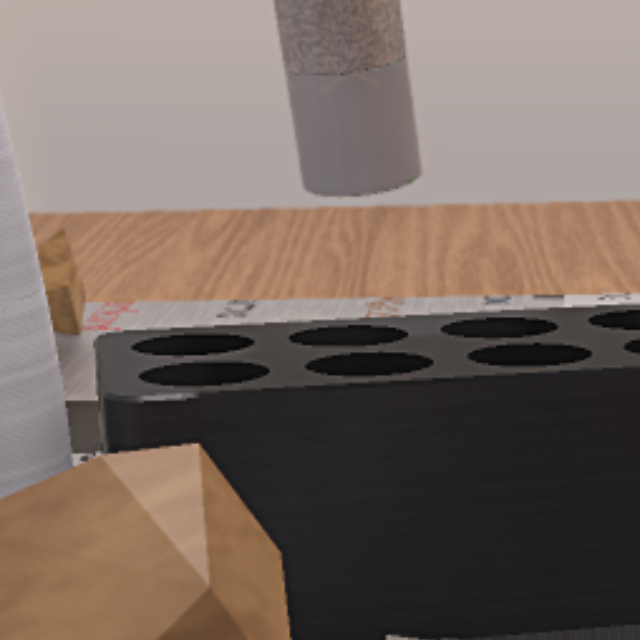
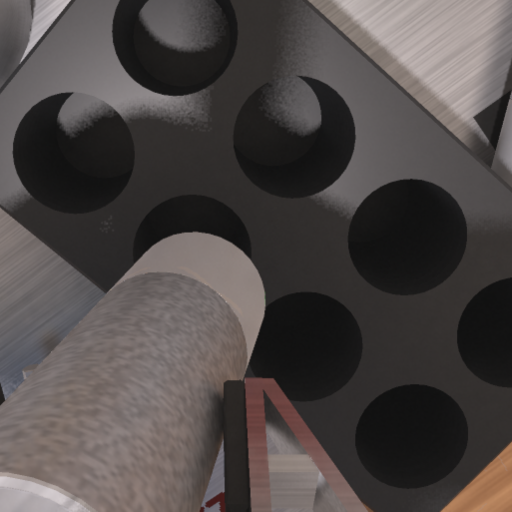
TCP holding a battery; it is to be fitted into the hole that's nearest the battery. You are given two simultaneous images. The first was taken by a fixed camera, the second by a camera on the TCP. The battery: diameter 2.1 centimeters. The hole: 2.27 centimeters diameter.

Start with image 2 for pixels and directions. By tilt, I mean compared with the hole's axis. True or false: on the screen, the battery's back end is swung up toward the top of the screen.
False
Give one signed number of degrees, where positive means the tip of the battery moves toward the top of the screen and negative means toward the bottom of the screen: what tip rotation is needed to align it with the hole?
-2
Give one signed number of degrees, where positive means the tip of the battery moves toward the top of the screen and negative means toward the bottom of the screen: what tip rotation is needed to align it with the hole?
-2
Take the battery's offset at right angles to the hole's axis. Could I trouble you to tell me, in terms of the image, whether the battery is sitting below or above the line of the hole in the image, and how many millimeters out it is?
Above, 0.7 mm
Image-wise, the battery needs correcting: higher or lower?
Lower
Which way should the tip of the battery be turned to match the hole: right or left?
Left
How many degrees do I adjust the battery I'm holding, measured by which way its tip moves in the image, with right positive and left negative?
-10°
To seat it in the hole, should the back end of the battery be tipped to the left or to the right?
right
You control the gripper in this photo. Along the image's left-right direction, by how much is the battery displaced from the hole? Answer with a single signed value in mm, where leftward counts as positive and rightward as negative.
-1.2 mm
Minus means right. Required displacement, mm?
1.2 mm
